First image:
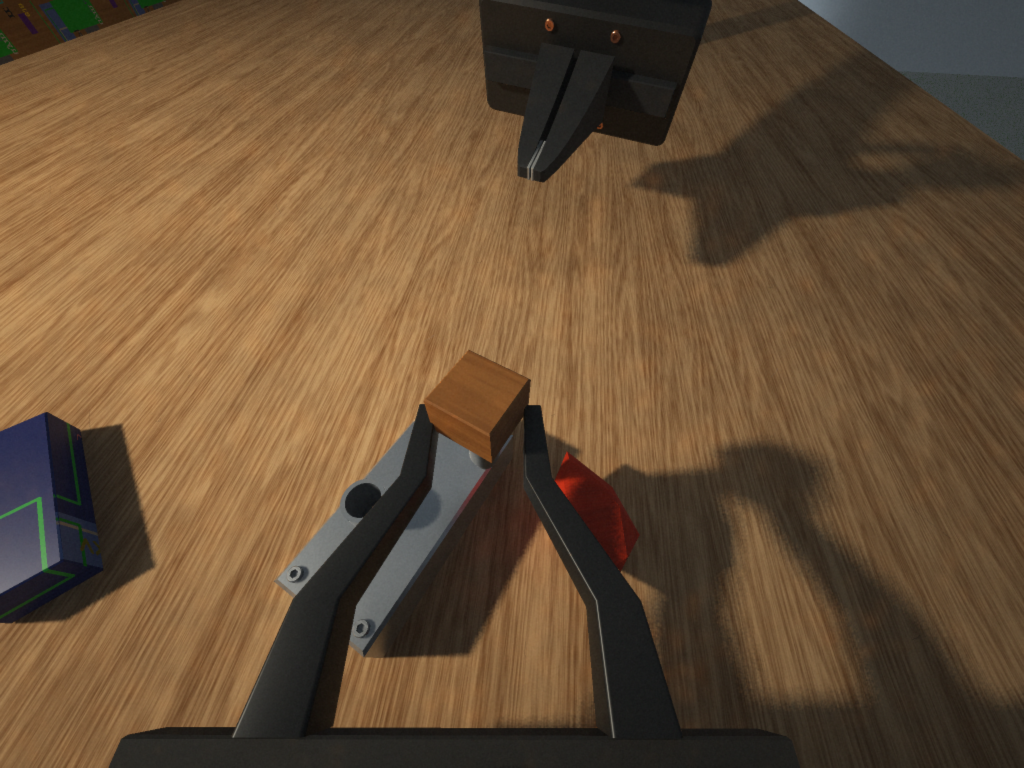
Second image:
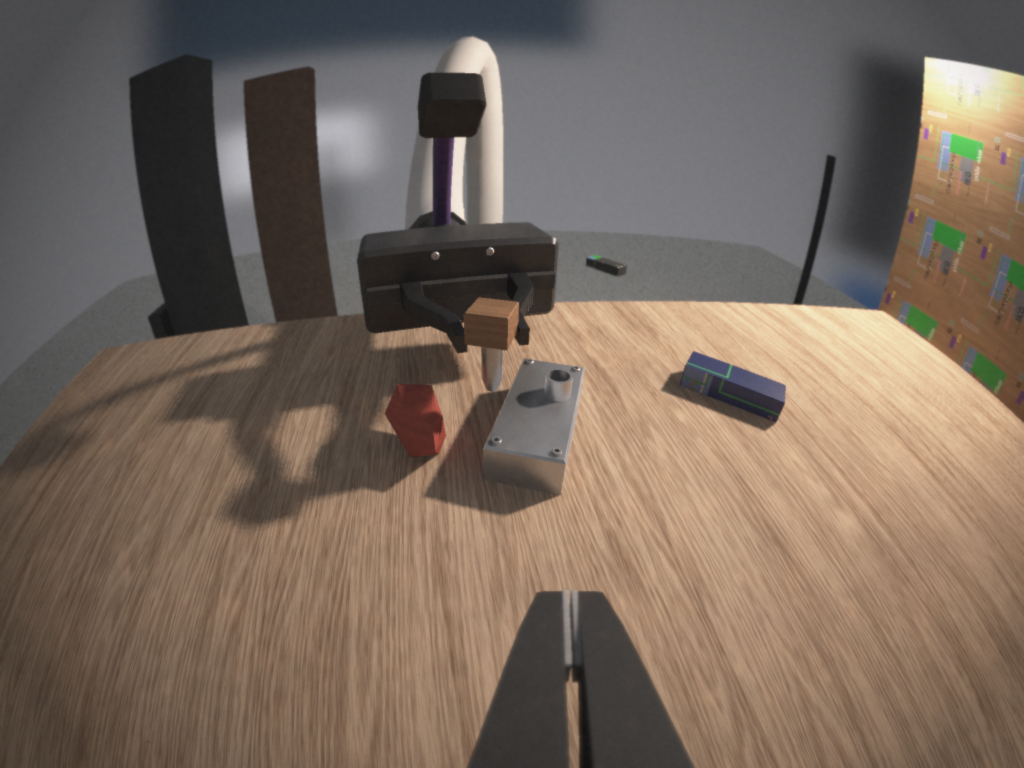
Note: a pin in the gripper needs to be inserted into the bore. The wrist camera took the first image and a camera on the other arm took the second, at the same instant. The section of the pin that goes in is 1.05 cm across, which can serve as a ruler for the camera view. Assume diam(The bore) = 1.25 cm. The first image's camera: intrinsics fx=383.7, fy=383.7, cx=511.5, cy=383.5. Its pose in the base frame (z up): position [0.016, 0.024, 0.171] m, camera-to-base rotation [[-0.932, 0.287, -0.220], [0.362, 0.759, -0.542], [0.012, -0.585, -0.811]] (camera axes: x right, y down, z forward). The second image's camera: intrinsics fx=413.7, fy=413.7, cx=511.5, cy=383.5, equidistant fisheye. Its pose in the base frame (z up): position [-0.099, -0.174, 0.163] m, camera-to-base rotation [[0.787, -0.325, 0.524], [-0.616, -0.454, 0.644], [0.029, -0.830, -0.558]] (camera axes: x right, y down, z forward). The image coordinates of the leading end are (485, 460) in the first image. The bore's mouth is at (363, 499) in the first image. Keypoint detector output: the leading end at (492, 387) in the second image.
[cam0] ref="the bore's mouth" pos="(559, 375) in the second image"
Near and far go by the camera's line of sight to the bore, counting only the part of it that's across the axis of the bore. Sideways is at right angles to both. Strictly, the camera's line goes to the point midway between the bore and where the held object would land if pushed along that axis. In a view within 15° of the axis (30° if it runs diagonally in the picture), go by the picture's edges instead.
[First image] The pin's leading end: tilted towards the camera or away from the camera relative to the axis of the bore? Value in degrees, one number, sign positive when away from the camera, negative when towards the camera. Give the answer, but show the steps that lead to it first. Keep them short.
If it were straight, the pin would be seen about 25° from end-on
It's seen about 25° from end-on
Its tail end leans 25 - 25 = 0°
So: 0
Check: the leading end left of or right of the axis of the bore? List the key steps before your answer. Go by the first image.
Leading end at (485, 460), bore at (363, 499)
Gap along the axis ≈ 7.0 mm
Pushed straight in, it lands at (486, 468)
Its miss has a component of 125.2 px right
Scale that way ≈ 2.9 px/mm
Offset = 125.2 / 2.9 = 43.2 mm
So: right
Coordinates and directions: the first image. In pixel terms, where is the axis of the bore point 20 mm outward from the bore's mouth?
(343, 478)
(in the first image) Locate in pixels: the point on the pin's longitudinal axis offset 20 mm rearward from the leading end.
(482, 433)
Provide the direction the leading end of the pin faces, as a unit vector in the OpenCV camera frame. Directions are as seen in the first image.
[-0.01, 0.58, 0.81]
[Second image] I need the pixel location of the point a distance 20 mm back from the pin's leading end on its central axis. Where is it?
(492, 353)
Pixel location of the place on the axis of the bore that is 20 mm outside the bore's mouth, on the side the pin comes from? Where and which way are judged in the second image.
(562, 344)
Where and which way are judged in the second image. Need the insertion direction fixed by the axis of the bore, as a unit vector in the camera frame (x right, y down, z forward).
[-0.03, 0.83, 0.56]
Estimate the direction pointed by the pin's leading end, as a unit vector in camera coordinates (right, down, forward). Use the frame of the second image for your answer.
[-0.03, 0.83, 0.56]
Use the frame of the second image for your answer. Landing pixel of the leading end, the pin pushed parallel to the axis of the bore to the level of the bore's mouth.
(491, 398)
